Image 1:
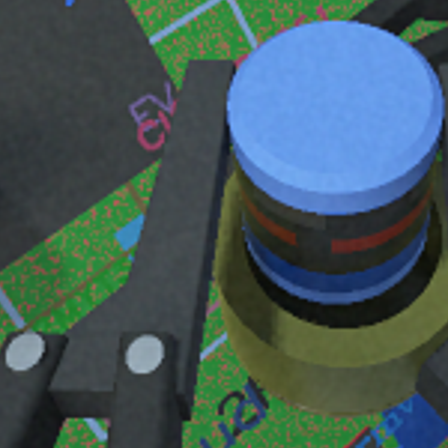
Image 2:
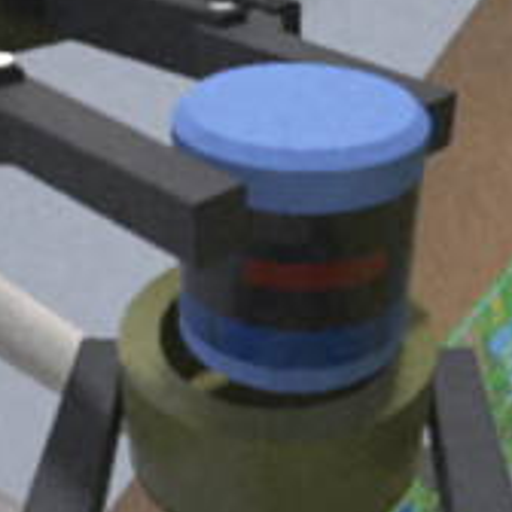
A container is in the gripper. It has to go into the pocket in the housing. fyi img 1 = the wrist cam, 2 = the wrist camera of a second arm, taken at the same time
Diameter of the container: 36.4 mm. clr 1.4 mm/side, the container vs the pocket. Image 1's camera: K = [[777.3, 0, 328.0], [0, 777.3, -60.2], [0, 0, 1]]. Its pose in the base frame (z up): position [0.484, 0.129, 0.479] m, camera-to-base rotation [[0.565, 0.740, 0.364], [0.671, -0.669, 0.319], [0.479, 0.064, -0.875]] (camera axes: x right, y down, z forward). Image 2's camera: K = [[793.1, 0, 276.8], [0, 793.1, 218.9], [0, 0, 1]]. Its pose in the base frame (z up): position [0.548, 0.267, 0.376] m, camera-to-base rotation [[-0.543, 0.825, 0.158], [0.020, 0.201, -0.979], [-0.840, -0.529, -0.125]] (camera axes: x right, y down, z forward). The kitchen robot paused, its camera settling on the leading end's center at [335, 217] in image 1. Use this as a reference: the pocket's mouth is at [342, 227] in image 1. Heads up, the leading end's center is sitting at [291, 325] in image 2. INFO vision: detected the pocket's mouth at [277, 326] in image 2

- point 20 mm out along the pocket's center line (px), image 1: [344, 168]
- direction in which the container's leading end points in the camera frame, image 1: [0.01, 0.77, 0.64]
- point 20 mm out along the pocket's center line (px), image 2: [279, 221]
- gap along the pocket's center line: 0.5 mm
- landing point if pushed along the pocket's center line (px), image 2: [291, 327]
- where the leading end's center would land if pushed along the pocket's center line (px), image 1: [335, 218]

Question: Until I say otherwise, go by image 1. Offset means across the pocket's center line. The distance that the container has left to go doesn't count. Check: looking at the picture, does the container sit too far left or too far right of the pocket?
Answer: Too far left

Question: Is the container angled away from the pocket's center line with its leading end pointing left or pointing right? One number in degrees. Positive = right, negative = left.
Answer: 0

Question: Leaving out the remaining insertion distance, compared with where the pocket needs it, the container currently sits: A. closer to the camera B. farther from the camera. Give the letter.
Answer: B

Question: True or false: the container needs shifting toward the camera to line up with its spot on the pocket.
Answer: True
